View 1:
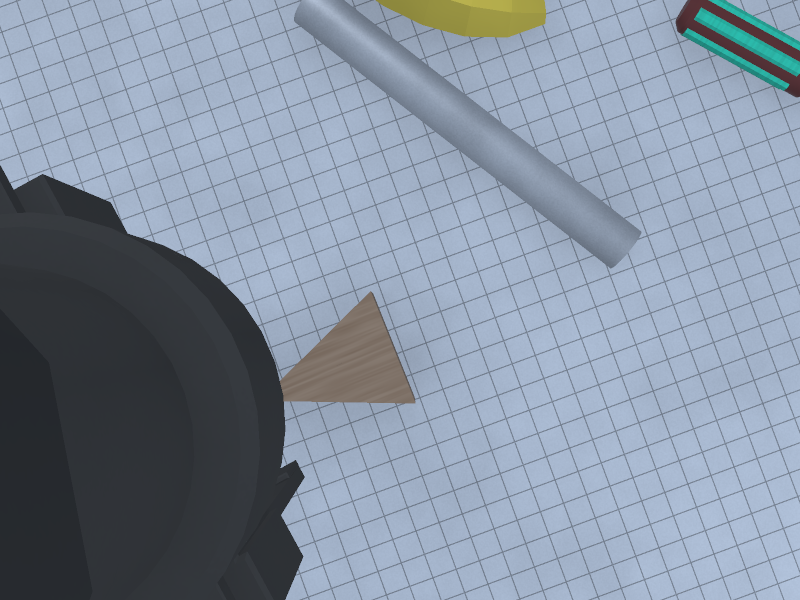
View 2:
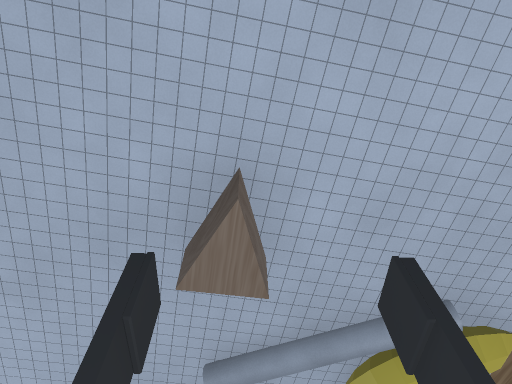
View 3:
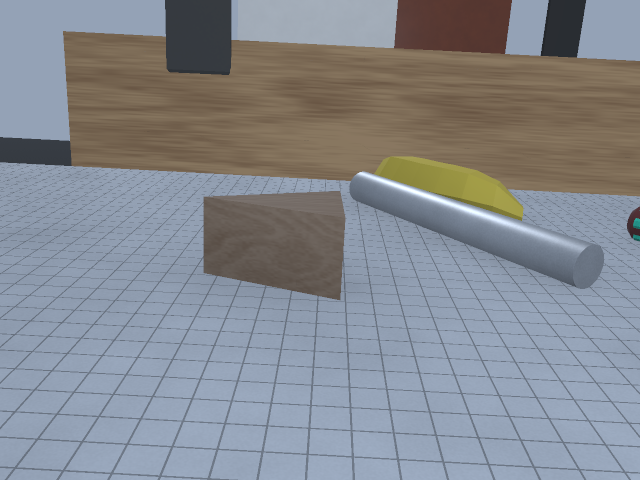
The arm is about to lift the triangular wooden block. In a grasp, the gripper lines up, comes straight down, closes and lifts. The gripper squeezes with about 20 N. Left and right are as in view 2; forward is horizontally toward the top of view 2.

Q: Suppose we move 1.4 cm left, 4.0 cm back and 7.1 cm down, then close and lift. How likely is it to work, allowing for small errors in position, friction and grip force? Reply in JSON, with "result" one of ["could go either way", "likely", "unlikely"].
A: {"result": "likely"}

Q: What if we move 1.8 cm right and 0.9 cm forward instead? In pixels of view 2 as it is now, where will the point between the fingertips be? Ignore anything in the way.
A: (332, 257)

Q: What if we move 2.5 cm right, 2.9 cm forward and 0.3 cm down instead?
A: (365, 193)
